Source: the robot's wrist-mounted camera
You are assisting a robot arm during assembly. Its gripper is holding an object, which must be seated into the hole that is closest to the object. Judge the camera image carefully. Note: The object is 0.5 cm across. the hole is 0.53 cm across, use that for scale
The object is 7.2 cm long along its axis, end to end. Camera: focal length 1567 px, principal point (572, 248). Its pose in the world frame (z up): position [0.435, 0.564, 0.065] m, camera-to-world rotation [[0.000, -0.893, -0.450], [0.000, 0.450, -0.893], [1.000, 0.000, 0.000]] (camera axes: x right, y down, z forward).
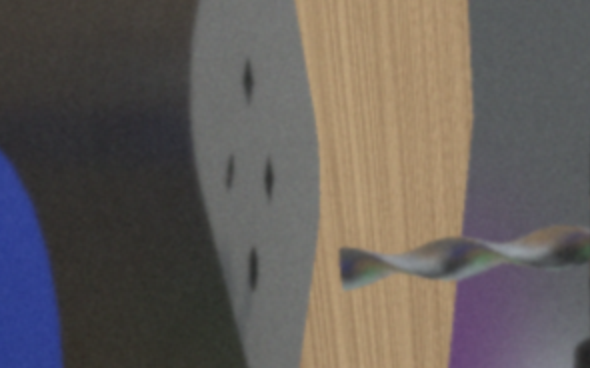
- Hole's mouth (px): (253, 269)
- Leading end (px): (341, 269)
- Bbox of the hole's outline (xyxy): [248, 246, 258, 292]
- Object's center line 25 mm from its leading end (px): (558, 247)
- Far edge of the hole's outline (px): (258, 269)
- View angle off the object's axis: 77°
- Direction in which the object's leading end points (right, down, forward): [-0.99, 0.10, 0.08]
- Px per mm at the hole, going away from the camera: 1.8
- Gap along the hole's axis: 10 mm
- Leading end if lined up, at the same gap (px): (341, 269)
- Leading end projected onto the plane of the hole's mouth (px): (253, 269)
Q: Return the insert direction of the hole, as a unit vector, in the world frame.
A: [0.00, 0.00, -1.00]
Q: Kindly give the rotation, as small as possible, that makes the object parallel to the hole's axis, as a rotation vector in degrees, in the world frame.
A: [2, -7, 0]
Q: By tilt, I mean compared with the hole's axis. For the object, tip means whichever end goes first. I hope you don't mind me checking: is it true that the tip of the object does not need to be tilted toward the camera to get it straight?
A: No
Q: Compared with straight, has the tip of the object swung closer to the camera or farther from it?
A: farther
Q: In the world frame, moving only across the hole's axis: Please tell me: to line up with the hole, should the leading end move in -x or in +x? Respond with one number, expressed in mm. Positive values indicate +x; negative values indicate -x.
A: 0
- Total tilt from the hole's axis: 7°
